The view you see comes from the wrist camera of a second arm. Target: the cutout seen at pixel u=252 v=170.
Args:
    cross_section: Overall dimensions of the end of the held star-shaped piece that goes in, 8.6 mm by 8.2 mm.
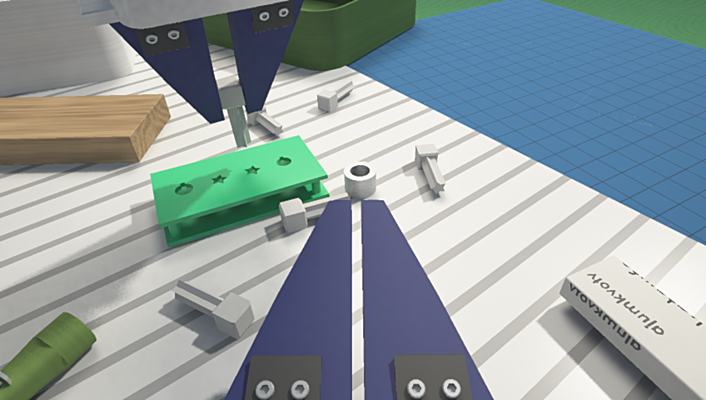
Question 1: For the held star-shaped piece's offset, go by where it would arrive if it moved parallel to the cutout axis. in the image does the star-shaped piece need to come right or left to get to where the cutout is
right
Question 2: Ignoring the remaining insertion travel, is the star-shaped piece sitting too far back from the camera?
Yes.
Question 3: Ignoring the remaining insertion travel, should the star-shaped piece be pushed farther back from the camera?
No.
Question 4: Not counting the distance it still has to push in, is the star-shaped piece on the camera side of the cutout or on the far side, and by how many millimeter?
On the far side, 7 mm.
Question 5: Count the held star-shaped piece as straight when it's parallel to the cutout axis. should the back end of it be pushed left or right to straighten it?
right
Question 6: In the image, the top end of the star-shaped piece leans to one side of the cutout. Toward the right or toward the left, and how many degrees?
Toward the left, 2°
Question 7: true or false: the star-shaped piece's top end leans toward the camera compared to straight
true
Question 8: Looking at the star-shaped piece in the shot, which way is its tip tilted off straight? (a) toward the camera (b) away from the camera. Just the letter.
b
